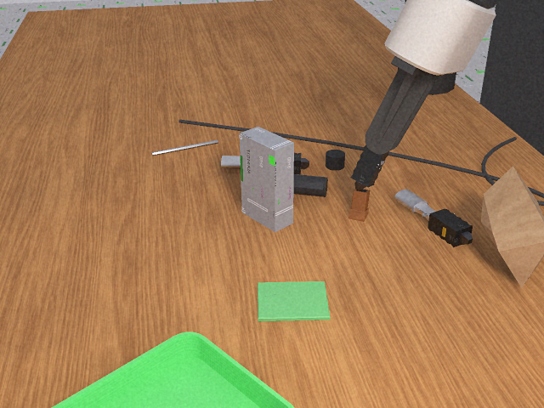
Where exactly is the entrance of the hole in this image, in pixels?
(361, 190)

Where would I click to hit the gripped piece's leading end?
(358, 189)

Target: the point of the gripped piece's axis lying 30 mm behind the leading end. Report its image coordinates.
(373, 156)

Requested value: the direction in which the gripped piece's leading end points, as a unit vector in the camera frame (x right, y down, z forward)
[-0.36, 0.86, 0.35]

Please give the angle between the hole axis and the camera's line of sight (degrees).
76.1°

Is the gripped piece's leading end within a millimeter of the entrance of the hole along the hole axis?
yes

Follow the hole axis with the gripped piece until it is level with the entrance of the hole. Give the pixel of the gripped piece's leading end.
(358, 190)

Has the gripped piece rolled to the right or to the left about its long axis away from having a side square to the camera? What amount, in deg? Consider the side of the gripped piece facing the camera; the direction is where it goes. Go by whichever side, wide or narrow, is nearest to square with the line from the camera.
Unclear from this view: somewhere between 44.0° left and 4.0° right. A closer look or another angle would help.

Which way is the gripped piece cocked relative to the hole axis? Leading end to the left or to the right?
left

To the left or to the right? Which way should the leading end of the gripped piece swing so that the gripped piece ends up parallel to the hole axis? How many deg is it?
right, 16.7°

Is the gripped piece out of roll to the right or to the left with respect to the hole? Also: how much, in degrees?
Can't tell exactly from this view: somewhere between 39.0° left and 10.0° right. A closer look or another angle would help.

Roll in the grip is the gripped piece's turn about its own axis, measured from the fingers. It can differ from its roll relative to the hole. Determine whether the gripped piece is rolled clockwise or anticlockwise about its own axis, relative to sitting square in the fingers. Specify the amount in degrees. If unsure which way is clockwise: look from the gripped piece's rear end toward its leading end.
Can't tell exactly from this view: probably between 21.0° clockwise and 27.0° anticlockwise. A closer look or another angle would help.

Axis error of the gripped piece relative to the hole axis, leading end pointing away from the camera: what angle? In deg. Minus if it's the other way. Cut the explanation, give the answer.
3.3

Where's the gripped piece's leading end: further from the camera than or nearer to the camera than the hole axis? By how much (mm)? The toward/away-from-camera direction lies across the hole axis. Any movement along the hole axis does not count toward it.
Hard to tell from this view: somewhere between 10 mm nearer and 5 mm further. I'd look again from closer, or from another side.
